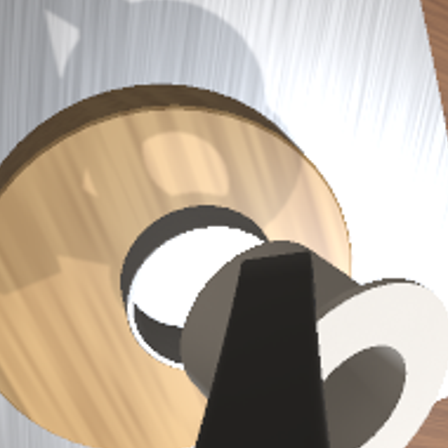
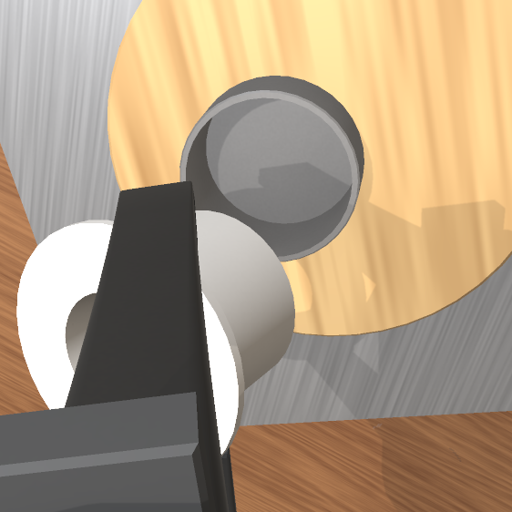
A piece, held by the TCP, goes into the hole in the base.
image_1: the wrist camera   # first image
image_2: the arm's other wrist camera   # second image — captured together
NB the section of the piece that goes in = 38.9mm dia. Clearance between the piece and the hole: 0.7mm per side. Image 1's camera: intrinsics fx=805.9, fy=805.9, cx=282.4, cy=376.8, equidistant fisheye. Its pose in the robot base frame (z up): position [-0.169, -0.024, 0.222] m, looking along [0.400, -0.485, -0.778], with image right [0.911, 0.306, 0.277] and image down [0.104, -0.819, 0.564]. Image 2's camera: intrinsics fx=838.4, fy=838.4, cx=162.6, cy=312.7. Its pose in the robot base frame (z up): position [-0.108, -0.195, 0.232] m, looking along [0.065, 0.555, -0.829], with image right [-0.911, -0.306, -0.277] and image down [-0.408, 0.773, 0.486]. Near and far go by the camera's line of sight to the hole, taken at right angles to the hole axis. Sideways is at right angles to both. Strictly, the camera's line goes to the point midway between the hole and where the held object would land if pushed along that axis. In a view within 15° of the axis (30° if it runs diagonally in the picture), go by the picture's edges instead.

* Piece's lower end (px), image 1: [257, 321]
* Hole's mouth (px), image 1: [209, 302]
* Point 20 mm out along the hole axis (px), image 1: [225, 342]
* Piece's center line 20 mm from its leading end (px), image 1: [314, 369]
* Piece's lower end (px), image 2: [214, 297]
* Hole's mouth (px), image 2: [266, 181]
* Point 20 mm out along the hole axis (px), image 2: [250, 213]
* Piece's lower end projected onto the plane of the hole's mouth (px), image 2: [245, 232]
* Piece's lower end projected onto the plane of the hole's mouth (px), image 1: [223, 252]
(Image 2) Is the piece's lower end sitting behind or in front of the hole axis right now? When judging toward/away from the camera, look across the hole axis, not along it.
Behind
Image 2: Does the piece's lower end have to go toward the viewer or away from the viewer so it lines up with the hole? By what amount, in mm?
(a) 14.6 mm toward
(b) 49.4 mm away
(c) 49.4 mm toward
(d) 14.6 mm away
a
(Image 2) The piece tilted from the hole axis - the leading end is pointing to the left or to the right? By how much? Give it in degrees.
20° right
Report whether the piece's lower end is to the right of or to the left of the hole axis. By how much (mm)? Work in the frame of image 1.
8.6 mm right
